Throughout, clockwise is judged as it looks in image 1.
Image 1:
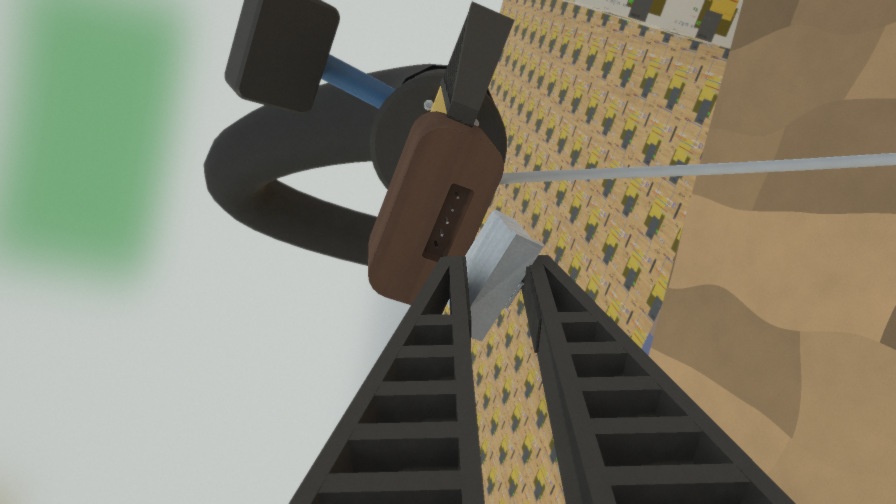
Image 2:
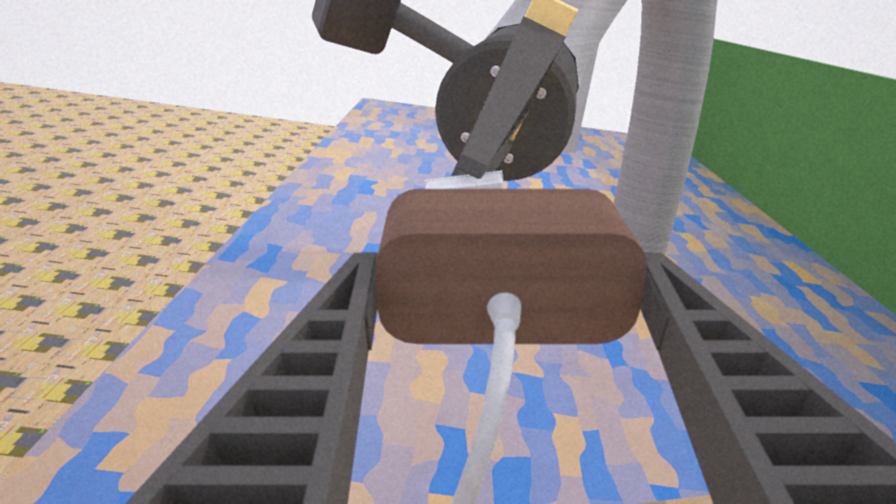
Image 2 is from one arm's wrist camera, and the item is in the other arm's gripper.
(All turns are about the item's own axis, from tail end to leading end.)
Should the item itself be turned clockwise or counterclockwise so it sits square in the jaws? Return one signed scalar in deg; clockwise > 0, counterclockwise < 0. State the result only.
-31

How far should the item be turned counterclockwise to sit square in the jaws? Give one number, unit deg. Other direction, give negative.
31
